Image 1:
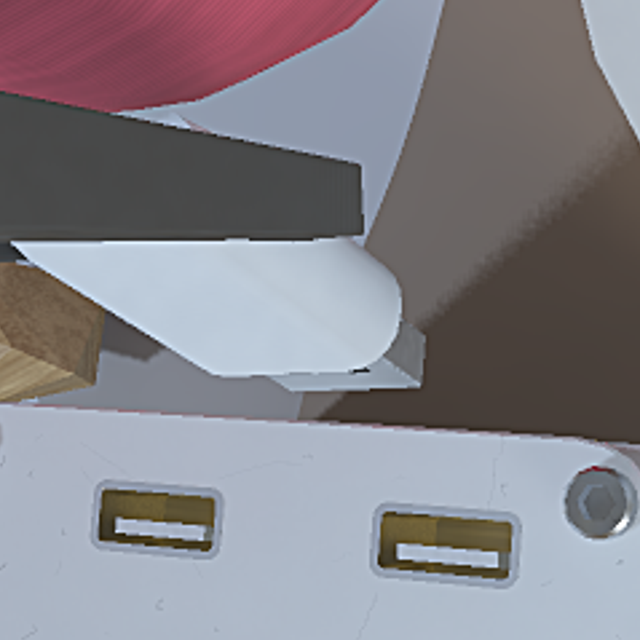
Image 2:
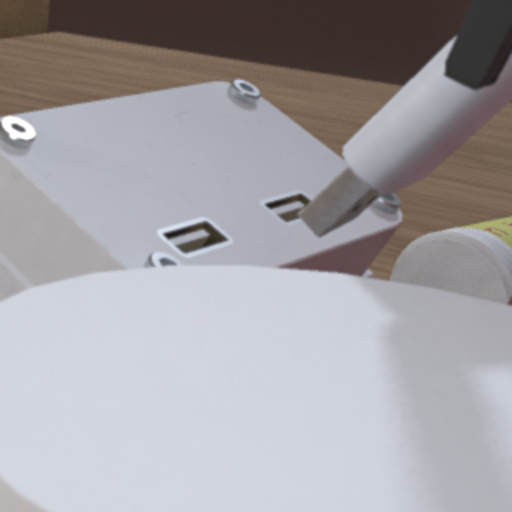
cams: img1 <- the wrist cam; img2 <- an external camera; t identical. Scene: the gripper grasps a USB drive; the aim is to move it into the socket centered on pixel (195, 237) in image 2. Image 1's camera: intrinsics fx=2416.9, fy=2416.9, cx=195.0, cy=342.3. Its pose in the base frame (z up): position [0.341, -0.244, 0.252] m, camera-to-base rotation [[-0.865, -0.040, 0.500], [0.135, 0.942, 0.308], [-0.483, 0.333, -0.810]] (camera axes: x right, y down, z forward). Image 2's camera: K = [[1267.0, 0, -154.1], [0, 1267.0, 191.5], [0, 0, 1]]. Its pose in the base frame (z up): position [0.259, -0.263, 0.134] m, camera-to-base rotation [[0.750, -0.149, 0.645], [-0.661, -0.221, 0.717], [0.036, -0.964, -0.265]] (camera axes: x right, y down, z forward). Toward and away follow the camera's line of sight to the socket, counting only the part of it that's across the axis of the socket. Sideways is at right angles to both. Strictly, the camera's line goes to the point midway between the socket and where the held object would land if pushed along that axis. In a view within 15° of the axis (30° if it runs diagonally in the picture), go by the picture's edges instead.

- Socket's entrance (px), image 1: (444, 545)
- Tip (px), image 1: (357, 364)
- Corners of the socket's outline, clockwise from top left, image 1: (381, 510), (513, 521), (508, 580), (377, 567)
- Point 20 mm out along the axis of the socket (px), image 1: (343, 535)
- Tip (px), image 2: (326, 217)
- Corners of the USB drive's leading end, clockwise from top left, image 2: (295, 215), (333, 197), (355, 219), (318, 239)
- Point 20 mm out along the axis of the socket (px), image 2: (259, 135)
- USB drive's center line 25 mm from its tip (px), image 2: (452, 99)
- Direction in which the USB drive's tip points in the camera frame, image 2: [-0.42, 0.64, 0.64]
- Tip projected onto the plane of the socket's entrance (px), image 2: (272, 294)
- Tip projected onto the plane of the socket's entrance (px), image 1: (433, 382)
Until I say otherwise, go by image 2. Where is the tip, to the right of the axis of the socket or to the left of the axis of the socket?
Right
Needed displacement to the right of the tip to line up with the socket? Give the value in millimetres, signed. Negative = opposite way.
-14.1
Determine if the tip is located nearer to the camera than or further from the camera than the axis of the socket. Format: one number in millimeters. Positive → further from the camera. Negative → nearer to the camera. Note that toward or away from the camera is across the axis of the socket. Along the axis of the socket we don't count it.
-2.7
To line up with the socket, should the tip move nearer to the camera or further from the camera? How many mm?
Further, 2.7 mm
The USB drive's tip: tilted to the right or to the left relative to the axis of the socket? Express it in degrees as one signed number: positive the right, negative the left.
-10
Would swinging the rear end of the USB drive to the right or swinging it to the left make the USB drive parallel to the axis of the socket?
Left
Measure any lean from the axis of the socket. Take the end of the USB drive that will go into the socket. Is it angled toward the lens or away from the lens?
Away from the lens
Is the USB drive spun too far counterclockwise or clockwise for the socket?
Counterclockwise
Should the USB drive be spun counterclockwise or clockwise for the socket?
Clockwise
